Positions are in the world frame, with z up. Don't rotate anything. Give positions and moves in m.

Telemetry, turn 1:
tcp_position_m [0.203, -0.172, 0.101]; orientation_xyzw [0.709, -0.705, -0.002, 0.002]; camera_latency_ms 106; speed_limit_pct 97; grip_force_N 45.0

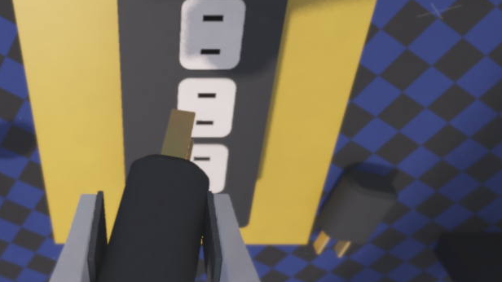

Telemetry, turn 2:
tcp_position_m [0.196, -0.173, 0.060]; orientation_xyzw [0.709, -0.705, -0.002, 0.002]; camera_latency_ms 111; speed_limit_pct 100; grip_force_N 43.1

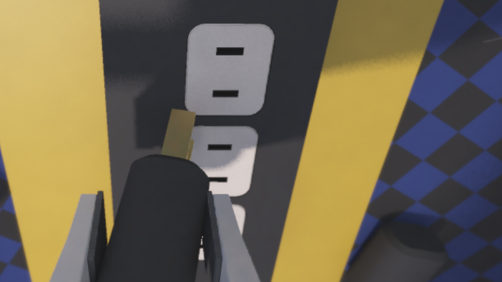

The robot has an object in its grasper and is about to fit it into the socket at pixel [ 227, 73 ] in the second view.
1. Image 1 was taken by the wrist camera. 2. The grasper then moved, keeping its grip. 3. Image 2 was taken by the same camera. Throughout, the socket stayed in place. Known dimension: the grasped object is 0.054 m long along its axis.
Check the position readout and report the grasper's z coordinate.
0.060

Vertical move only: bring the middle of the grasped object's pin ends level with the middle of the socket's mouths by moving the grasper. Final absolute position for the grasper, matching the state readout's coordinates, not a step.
[0.196, -0.173, 0.056]

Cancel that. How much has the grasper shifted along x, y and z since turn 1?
[-0.007, -0.001, -0.041]
